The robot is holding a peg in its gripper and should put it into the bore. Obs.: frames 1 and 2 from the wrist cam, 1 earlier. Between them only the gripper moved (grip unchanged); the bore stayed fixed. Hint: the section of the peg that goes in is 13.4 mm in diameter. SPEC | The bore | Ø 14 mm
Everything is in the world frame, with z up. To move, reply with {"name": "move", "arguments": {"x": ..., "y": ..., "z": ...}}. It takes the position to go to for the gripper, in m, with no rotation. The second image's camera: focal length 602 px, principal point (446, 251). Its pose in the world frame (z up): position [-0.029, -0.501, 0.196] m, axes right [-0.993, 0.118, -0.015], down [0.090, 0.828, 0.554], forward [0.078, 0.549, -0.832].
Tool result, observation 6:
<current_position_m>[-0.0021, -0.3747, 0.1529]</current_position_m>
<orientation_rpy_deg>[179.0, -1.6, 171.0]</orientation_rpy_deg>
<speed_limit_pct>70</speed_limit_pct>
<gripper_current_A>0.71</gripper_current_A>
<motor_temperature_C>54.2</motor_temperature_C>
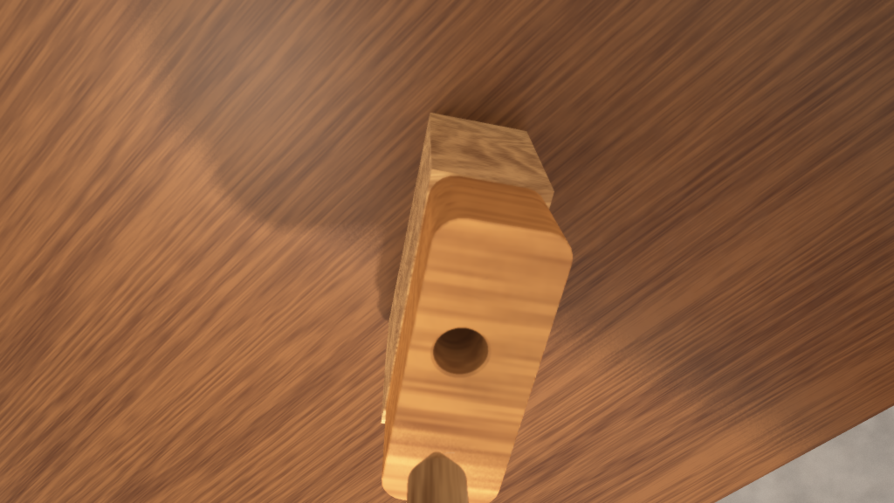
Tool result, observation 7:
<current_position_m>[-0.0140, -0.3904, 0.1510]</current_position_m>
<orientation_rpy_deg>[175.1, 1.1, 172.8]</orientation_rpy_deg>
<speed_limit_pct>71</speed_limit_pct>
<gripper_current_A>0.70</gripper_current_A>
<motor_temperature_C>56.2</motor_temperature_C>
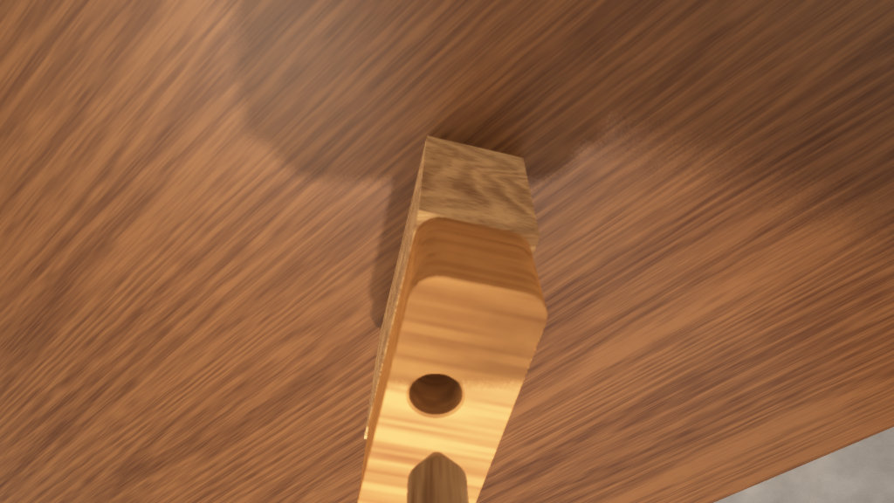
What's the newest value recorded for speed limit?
71%
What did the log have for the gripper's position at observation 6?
[-0.0021, -0.3747, 0.1529]
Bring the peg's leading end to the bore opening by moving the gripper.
{"name": "move", "arguments": {"x": -0.0136, "y": -0.3932, "z": 0.1341}}
